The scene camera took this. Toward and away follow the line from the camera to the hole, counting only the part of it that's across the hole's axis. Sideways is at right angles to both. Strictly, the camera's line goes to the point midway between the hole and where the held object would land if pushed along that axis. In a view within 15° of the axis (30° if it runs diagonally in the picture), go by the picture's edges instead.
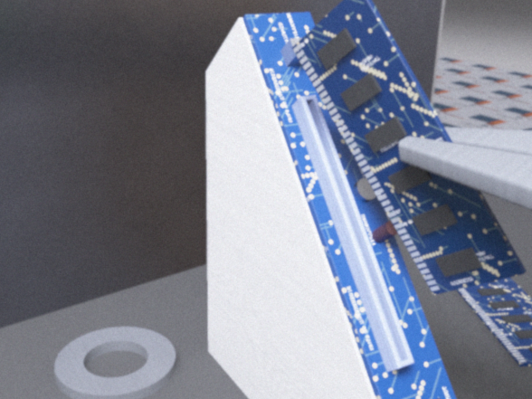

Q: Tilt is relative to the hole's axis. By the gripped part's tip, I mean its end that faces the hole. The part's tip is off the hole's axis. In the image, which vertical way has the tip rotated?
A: Up
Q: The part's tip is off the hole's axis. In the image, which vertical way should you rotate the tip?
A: Down
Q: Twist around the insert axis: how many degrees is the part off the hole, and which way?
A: 17°, counterclockwise
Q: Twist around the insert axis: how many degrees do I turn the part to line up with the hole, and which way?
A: 17°, clockwise
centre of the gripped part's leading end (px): x=364, y=170
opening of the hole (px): x=355, y=223
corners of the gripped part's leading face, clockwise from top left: x=294, y=53, x=298, y=52, x=433, y=286, x=429, y=289
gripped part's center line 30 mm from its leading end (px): x=427, y=137
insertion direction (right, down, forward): [-0.41, 0.36, 0.84]
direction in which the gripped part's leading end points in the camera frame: [-0.47, 0.26, 0.84]
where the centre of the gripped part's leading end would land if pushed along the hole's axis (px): x=345, y=185
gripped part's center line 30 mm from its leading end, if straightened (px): x=420, y=126
